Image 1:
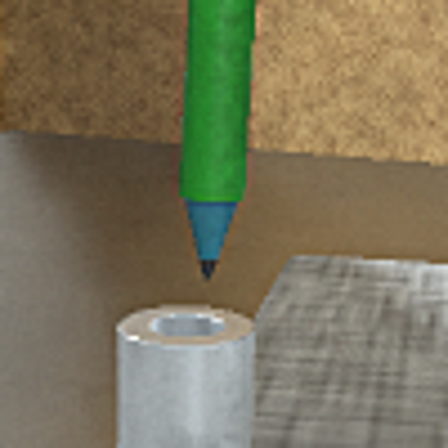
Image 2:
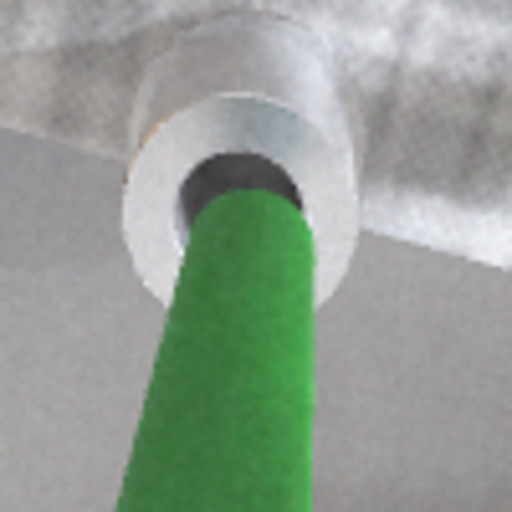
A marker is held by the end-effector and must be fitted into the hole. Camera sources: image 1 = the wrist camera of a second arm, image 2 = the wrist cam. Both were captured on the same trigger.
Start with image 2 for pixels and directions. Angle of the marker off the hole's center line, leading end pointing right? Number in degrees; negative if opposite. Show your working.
Leading end at (256, 214)
50 mm back along its center line: (237, 355)
If it were straight, that would be at (243, 372)
The difference has a component of 7.6 px left
At about 11.25 px/mm, that's 7.6 / 11.25 = 0.7 mm
Its back end leans asin(0.7 / 50) = 1° that way, so its leading end points right
So: 1

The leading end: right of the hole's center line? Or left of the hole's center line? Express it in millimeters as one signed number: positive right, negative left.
2.0

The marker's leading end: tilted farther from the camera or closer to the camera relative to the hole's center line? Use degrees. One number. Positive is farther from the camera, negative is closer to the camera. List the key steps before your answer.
Leading end at (256, 214)
50 mm back along its center line: (237, 355)
If it were straight, that would be at (243, 372)
The difference has a component of 15.6 px closer to the camera
At about 10.86 px/mm, that's 15.6 / 10.86 = 1.4 mm
Its back end leans asin(1.4 / 50) = 2° that way, so its leading end points farther from the camera
So: 2

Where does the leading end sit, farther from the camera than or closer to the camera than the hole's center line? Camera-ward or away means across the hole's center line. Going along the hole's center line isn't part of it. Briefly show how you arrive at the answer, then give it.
Image 2: leading end at (256, 214), hole at (239, 220)
Image 1: leading end at (207, 278), hole at (187, 324)
Let g be the gap along the axis, d the offset away from image 2's camera, and s the offset to the right in image 2
s ≈ 2.0 mm
In image 2 it looks -1.0 mm out along the axis: 0.27 g + 0.96 d - 0.02 s = -1.0
In image 1 it looks 9.7 mm out along the axis: 0.96 g + 0.02 d - 0.3 s = 9.7
Solving: g = 10.8 mm, d = -4.0 mm
So: closer
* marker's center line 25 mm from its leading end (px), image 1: (213, 161)
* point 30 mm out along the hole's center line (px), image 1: (190, 187)
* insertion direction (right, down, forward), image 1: [-0.04, 0.98, 0.19]
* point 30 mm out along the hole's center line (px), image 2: (229, 301)
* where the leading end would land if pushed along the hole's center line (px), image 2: (259, 188)
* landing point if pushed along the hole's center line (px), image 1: (205, 328)
